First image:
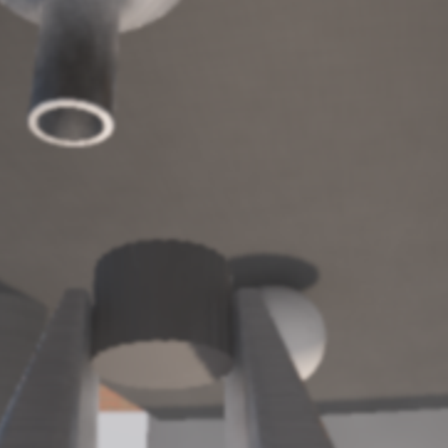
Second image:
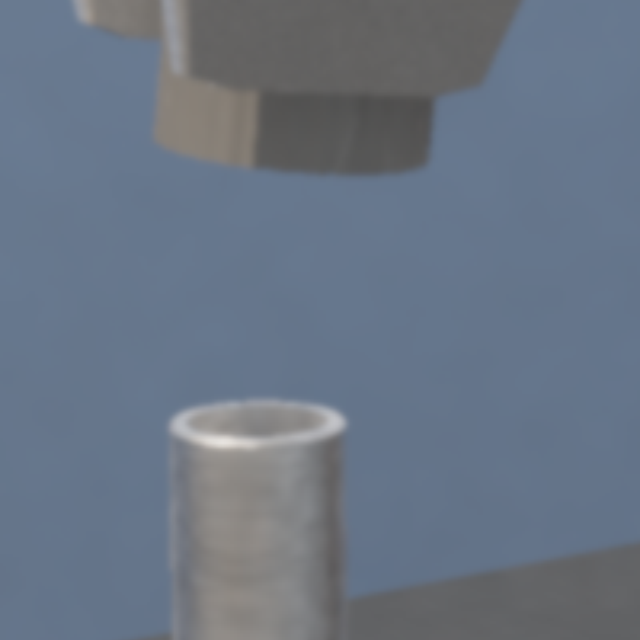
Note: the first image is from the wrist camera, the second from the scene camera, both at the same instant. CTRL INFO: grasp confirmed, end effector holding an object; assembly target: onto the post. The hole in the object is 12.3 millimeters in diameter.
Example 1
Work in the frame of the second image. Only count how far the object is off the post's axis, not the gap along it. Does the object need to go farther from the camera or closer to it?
Farther from the camera, by 12 mm.
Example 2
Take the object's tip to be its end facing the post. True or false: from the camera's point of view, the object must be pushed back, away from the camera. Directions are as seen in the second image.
True
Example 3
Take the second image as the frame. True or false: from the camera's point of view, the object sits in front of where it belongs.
True
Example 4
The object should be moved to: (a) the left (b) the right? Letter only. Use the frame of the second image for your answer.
a
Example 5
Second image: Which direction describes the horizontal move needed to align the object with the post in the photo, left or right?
Left
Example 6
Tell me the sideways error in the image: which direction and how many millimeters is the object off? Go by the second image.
Right, 2 mm
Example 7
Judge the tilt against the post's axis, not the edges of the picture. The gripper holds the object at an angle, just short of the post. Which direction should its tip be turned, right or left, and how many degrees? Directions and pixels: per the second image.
Right, 6 degrees
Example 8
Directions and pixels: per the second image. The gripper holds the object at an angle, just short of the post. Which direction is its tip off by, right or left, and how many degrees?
Left, 6 degrees
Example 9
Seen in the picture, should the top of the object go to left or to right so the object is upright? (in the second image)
left
